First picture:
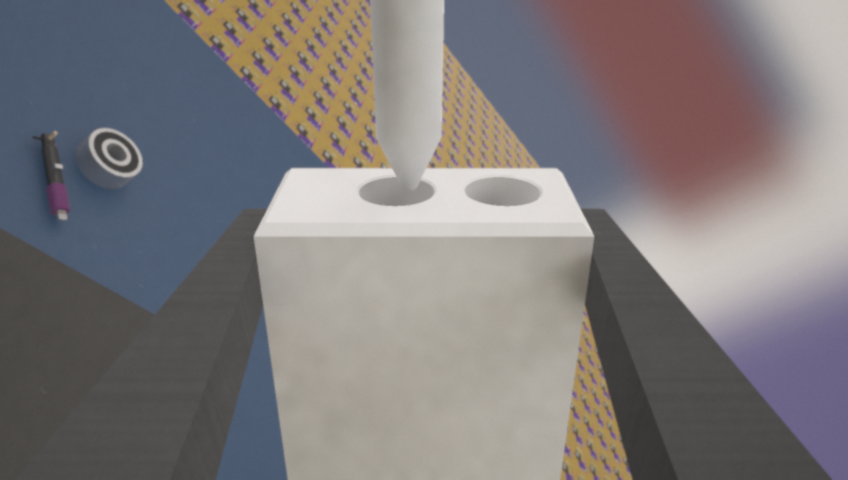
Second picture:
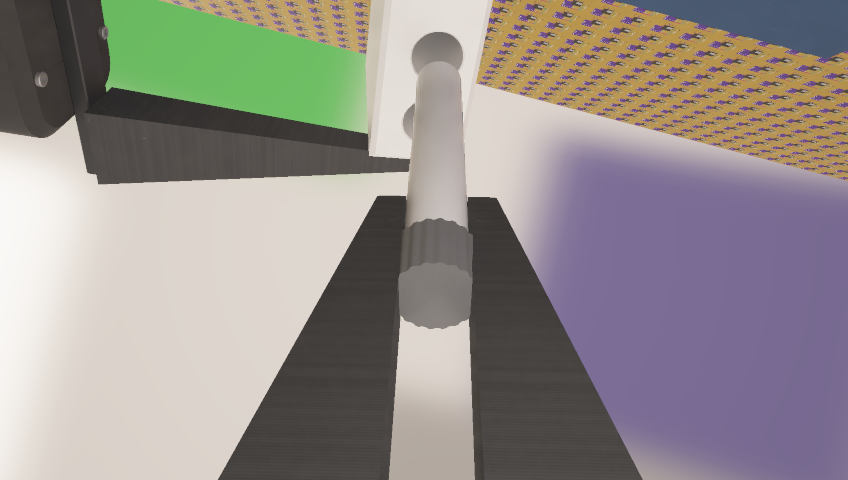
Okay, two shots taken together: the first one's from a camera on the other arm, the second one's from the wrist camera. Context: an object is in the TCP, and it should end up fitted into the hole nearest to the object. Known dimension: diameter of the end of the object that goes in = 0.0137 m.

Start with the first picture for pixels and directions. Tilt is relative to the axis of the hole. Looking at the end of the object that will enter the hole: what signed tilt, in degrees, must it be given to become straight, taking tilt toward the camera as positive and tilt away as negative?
6°
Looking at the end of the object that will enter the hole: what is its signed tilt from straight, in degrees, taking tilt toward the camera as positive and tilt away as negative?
-6°
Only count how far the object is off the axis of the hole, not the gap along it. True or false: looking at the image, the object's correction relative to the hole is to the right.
False
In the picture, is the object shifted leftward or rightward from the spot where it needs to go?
It's shifted rightward.
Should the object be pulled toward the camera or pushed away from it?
pulled
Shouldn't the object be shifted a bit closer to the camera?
Yes
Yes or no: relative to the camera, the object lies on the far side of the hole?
Yes
